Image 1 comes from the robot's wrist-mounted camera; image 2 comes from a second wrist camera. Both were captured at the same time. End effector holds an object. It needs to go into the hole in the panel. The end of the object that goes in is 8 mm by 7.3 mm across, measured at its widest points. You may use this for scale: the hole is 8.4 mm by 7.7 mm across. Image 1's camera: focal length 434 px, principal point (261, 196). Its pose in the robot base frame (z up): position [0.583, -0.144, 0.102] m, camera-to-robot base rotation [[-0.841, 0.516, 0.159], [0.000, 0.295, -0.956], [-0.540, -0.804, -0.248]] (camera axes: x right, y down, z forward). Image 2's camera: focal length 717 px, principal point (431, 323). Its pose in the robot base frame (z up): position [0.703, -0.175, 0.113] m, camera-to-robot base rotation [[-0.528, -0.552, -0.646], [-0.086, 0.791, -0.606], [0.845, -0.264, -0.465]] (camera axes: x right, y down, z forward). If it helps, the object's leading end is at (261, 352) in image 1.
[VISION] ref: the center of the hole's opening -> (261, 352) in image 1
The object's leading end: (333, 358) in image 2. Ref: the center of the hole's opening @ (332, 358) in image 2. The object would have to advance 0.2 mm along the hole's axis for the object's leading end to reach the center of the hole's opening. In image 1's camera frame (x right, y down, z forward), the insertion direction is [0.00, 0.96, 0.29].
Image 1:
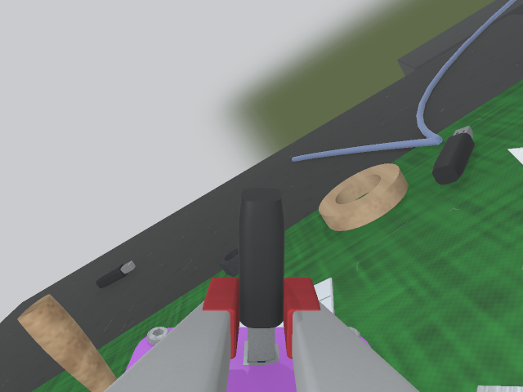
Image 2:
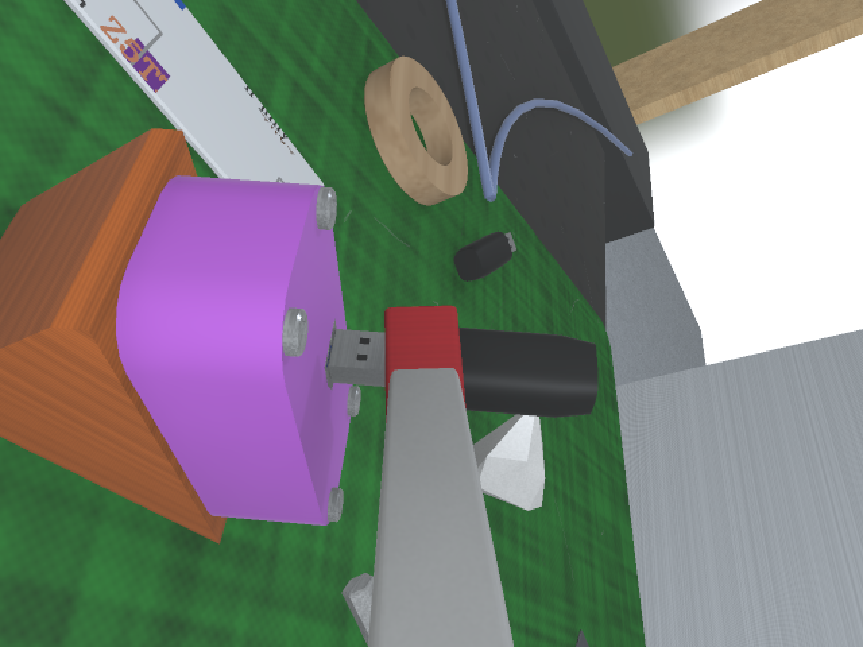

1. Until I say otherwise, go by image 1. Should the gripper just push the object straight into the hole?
Yes. It's lined up and straight, so guide it straight in.
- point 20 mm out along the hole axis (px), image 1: (261, 289)
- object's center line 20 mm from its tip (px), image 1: (261, 288)
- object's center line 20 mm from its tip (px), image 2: (444, 367)
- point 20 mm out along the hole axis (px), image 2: (443, 367)
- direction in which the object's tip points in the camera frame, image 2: [-1.00, -0.08, 0.04]
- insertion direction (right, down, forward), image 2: [-1.00, -0.08, 0.04]
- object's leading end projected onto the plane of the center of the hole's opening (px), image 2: (332, 358)
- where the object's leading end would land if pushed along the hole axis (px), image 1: (261, 352)
